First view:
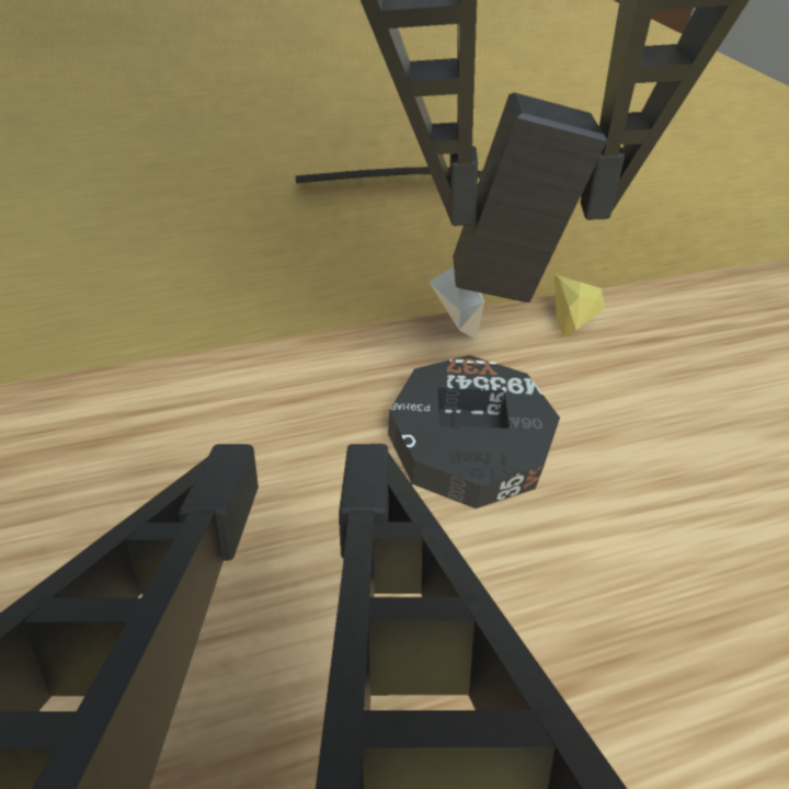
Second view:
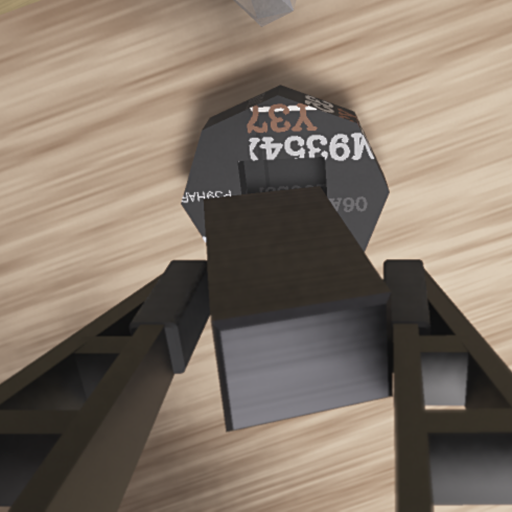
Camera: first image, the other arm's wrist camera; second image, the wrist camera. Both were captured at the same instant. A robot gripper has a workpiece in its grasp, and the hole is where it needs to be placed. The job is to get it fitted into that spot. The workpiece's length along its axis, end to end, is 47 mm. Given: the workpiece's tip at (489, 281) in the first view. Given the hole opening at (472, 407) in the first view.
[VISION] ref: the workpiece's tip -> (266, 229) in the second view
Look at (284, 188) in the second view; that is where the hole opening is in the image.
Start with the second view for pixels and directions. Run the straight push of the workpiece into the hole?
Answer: No. Tilt the workpiece's rear end 10 degrees to the left and 6 degrees further from the camera, pivoting on its tip. Move the workpiece 2.6 mm to the right and 8.5 mm further from the camera. Then slide it straight in.
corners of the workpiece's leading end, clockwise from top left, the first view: (455, 261), (518, 275), (525, 302), (457, 287)
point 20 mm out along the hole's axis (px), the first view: (481, 363)
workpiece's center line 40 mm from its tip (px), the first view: (545, 143)
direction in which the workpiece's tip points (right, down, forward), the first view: [-0.23, 0.70, 0.68]
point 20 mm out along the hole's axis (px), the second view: (280, 219)
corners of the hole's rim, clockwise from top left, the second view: (237, 160), (324, 156), (328, 214), (244, 219)
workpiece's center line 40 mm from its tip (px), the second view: (300, 336)
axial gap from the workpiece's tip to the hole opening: 43.9 mm
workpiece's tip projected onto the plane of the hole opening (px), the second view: (278, 157)
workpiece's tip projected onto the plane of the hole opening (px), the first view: (469, 387)
